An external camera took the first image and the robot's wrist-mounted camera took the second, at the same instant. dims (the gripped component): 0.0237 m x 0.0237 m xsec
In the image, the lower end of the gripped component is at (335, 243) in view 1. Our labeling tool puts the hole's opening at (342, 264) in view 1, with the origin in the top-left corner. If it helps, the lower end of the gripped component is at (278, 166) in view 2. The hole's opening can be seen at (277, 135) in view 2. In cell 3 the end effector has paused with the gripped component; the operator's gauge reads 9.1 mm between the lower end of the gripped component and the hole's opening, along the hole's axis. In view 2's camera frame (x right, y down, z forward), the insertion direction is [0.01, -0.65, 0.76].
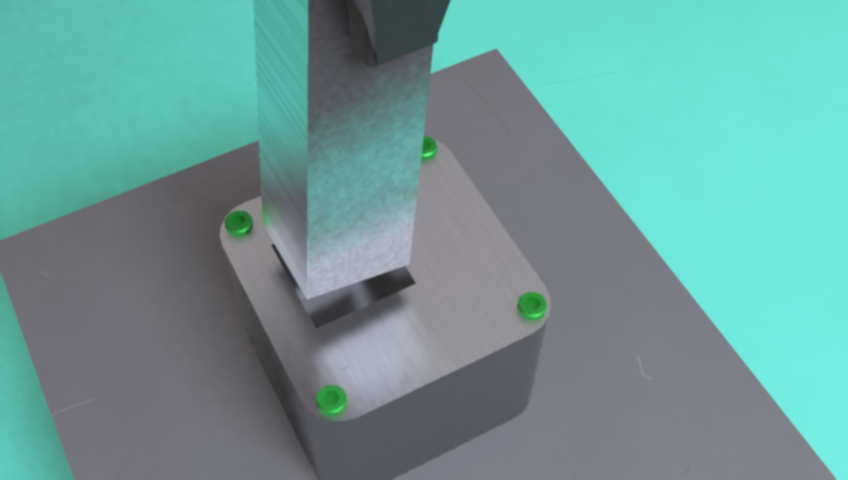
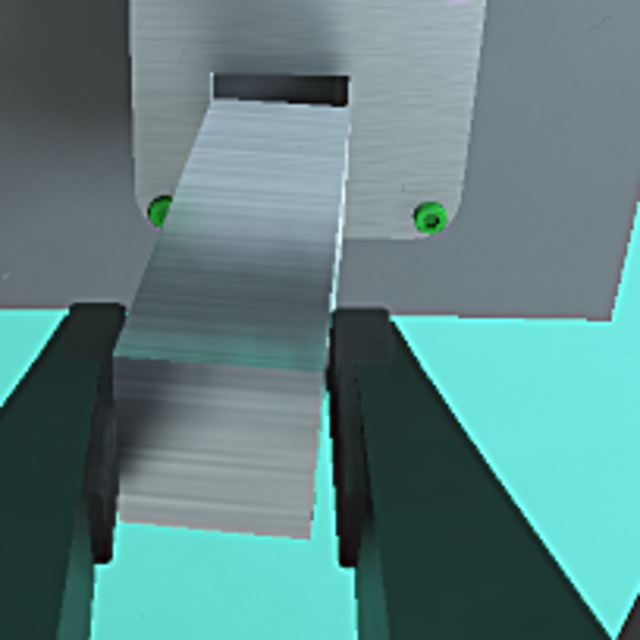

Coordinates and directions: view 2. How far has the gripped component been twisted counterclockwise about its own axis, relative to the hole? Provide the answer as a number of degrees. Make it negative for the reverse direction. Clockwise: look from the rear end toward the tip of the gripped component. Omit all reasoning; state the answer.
0.0
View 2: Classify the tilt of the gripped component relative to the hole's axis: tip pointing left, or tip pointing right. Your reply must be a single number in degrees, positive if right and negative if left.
+5.7
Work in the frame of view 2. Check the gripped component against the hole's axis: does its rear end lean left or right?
left
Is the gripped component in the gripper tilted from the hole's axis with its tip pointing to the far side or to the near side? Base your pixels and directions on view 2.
far side
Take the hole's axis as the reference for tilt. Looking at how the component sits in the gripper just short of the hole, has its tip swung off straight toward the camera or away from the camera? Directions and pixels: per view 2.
Its tip has swung 8.8° away from the camera.
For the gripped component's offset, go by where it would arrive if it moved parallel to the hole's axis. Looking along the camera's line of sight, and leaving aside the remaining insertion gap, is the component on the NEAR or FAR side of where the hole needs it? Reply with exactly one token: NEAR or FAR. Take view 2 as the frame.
FAR
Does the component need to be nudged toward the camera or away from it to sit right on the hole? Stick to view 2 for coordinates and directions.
Toward it
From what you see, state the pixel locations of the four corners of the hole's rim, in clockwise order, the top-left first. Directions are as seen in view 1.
(270, 244), (367, 204), (416, 283), (315, 328)
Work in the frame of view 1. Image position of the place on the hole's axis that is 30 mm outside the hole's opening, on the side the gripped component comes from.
(334, 182)
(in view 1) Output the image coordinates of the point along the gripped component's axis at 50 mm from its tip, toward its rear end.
(341, 53)
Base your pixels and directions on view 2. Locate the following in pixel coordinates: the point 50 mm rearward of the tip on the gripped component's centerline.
(248, 303)
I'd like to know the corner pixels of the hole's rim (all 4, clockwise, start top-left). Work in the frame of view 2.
(210, 73), (349, 76), (341, 193), (209, 191)
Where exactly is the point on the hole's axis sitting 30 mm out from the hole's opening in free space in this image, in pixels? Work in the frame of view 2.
(281, 227)
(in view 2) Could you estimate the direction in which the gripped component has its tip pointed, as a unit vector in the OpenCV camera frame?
[0.12, -0.52, 0.84]
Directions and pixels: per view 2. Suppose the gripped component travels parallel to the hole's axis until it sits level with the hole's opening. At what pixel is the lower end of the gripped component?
(277, 141)
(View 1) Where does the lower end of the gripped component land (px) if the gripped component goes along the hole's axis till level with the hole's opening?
(337, 266)
